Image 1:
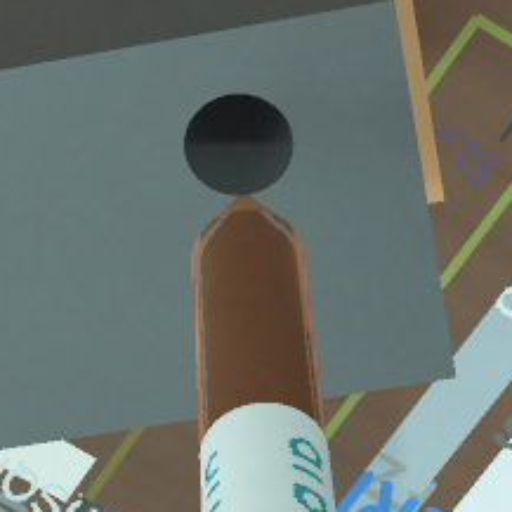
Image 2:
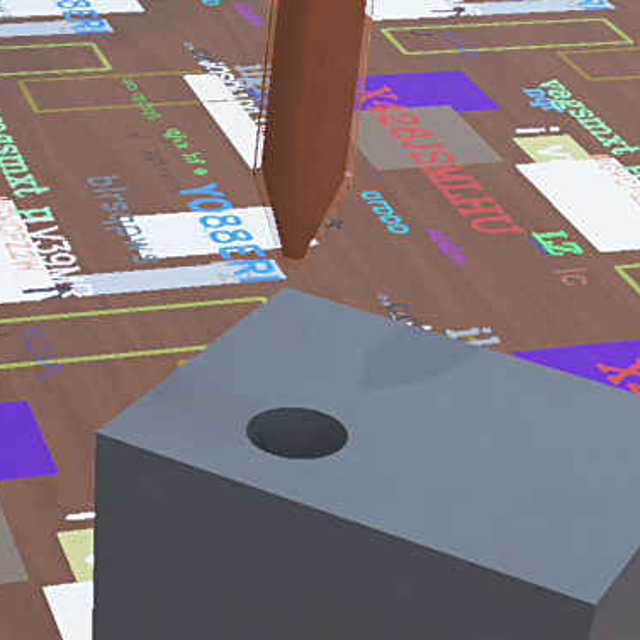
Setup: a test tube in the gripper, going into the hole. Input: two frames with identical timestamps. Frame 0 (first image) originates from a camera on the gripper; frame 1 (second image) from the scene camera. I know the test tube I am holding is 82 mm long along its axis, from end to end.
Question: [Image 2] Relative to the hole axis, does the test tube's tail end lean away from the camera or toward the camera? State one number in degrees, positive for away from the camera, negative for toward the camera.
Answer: 7
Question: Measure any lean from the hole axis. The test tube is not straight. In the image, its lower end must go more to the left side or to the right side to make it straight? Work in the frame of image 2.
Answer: right
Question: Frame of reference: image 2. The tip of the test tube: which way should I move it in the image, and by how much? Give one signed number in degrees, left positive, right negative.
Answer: -2°
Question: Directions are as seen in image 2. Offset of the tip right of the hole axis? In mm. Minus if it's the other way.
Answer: -1.9
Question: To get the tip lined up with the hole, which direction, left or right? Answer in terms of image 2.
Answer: right
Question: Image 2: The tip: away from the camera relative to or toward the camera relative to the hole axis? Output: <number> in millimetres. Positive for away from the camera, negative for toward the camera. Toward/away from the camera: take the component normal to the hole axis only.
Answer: -1.6
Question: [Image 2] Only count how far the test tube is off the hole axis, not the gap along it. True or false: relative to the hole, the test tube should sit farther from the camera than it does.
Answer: True
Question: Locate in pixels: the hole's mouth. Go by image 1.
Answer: (238, 145)
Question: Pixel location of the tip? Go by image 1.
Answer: (243, 206)
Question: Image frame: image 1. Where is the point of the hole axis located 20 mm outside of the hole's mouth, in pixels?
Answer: (237, 221)
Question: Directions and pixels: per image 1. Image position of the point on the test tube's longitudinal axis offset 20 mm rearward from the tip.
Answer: (252, 318)
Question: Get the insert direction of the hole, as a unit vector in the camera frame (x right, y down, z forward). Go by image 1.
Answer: [0.05, -0.43, 0.90]
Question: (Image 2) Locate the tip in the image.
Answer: (292, 262)
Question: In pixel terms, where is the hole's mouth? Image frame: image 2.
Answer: (297, 432)
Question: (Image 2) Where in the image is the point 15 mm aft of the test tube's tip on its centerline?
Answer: (308, 127)
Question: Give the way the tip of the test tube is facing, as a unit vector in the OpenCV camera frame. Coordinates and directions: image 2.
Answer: [-0.11, 0.90, 0.43]
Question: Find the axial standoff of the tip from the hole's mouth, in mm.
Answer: 22.0
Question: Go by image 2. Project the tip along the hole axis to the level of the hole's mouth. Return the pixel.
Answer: (279, 438)
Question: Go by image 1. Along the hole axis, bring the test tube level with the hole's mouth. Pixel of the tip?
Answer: (244, 123)
